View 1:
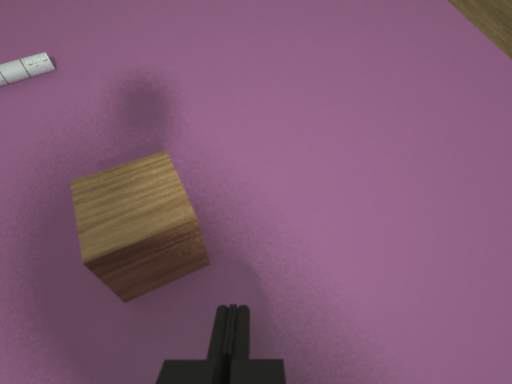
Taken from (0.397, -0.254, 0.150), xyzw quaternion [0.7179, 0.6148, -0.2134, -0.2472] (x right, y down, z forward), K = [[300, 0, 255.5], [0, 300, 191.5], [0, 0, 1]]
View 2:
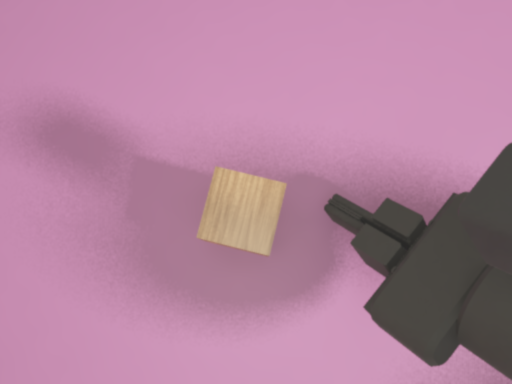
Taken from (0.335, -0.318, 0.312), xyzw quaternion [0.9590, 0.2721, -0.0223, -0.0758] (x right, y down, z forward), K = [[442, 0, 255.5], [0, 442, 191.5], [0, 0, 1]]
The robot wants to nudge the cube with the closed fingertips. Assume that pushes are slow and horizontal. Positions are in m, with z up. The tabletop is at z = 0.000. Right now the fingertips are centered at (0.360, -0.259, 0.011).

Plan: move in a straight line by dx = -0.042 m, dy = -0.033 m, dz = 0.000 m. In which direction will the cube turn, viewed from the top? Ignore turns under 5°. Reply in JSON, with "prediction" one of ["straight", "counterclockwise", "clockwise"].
{"prediction": "straight"}
